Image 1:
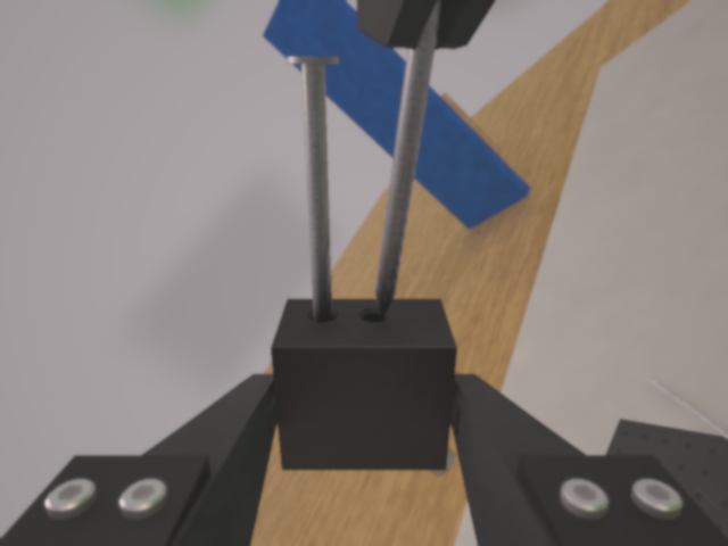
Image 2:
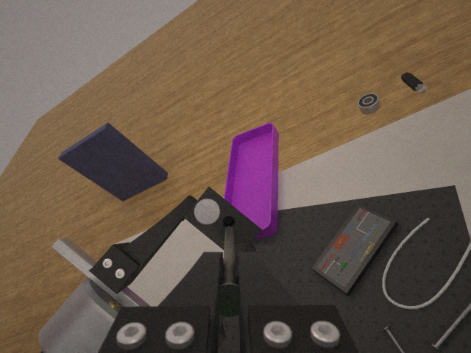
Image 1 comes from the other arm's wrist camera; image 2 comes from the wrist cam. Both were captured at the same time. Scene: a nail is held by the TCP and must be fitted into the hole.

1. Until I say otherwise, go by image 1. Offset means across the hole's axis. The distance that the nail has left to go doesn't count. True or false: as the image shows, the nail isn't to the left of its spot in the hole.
True

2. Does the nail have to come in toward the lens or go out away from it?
out

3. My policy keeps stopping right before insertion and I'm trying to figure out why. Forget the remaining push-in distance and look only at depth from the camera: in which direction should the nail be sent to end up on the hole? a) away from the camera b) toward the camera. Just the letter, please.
a

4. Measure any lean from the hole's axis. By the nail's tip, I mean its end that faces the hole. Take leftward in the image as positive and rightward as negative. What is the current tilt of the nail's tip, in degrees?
6°

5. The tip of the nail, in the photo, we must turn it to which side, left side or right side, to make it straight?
right

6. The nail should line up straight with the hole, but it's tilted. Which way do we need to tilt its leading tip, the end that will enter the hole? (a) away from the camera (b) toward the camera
b

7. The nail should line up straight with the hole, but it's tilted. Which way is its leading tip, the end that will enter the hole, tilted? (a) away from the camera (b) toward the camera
a

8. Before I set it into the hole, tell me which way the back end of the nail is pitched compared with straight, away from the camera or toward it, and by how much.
Toward the camera by 8°
